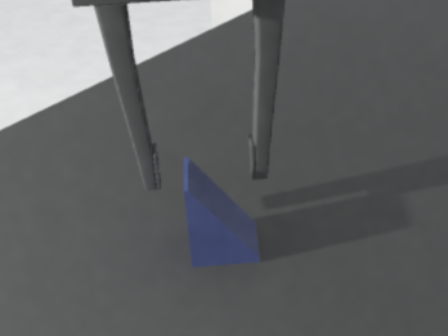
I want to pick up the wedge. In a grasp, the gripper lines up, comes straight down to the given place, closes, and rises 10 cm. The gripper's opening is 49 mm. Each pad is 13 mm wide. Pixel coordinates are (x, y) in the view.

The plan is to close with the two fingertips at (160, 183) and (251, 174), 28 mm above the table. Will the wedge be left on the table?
Yes
